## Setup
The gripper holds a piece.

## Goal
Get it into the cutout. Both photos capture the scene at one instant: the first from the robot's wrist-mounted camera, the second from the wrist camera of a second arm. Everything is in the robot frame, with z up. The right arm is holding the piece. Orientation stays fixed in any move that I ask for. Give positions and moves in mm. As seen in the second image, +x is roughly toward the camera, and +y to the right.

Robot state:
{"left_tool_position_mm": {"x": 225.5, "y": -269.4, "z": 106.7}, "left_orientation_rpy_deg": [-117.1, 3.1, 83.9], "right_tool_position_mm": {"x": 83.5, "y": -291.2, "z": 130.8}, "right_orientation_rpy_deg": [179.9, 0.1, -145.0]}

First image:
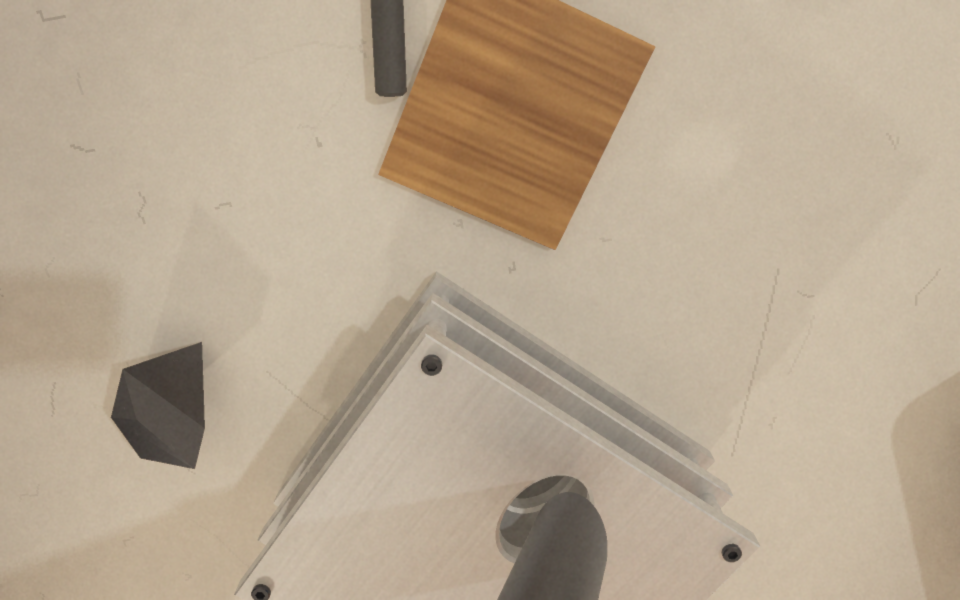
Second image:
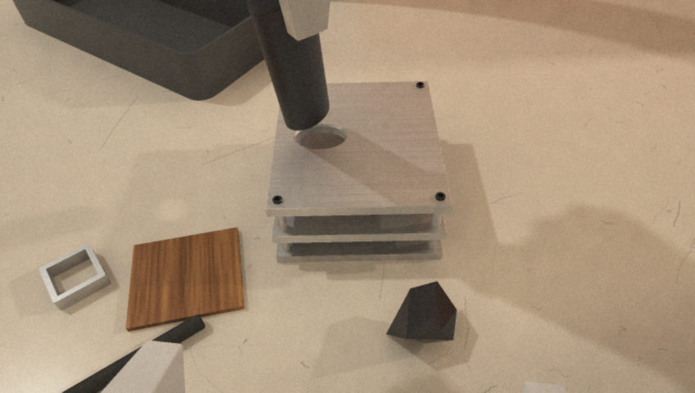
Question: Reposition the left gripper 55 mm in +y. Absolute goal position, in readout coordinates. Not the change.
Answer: {"x": 225.5, "y": -214.4, "z": 106.7}
